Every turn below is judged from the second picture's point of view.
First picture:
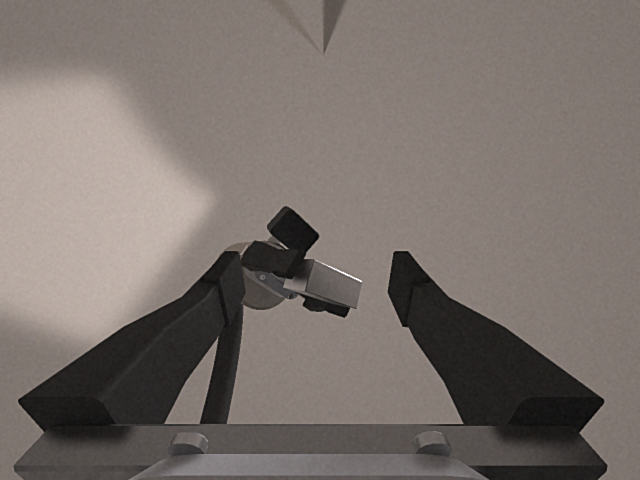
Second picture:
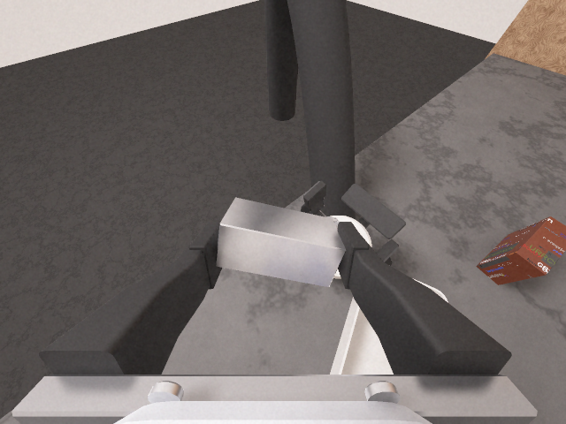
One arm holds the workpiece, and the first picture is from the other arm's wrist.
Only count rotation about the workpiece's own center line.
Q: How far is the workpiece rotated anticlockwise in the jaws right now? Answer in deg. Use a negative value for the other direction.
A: -13

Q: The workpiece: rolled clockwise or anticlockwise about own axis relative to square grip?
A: clockwise

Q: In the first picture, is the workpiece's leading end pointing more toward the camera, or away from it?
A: toward
